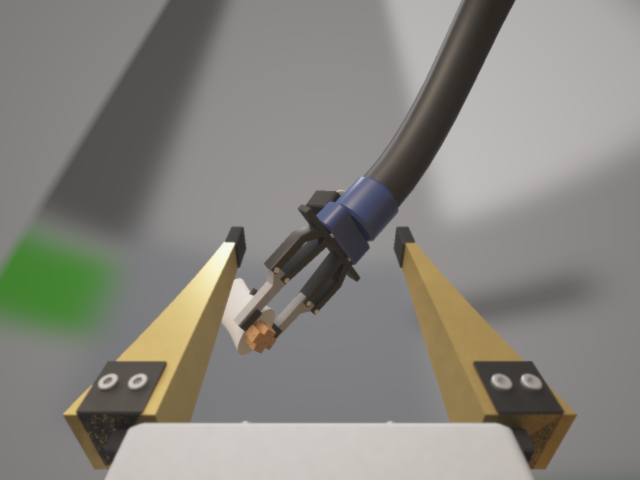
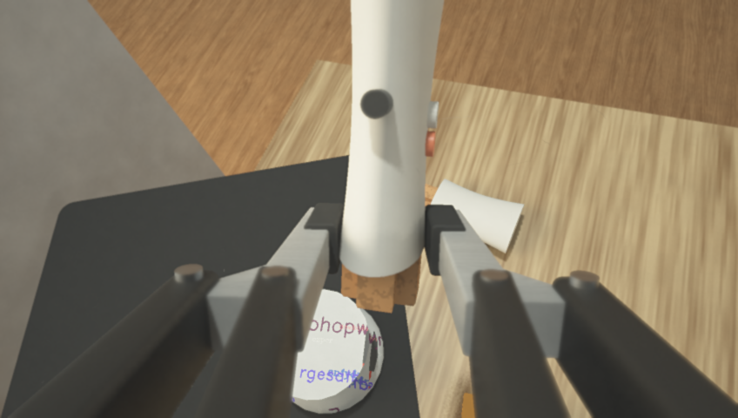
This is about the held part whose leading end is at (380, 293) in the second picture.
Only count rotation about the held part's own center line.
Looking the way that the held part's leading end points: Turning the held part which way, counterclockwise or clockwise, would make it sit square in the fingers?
Counterclockwise
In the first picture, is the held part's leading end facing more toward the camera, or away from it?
Toward
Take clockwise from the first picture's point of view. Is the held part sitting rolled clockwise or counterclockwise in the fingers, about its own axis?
Counterclockwise
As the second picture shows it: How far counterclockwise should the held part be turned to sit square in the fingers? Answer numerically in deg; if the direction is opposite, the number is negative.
+9
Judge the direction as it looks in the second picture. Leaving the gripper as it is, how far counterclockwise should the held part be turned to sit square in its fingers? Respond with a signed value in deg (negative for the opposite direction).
+9
